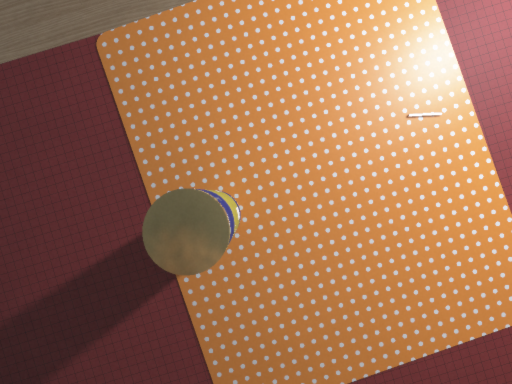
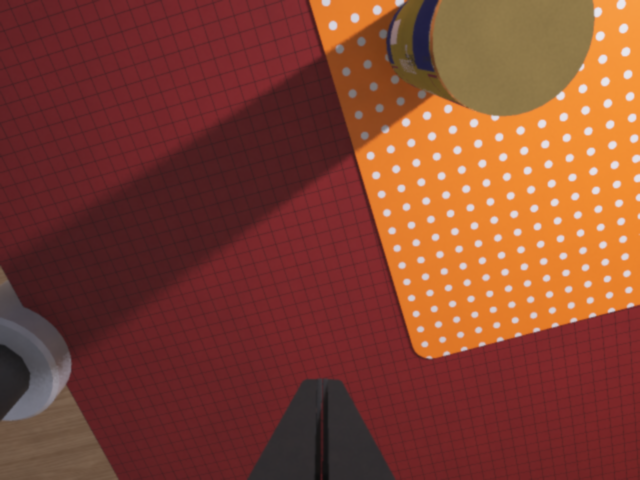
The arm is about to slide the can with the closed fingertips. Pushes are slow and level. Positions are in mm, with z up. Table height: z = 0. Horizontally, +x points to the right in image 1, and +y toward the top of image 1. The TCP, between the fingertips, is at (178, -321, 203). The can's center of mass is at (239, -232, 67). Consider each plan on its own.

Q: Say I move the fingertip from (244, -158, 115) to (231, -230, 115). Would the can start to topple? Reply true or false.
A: true

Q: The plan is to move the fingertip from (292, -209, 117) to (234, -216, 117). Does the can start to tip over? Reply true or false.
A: true

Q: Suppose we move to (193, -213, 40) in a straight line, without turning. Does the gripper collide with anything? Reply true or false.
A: true
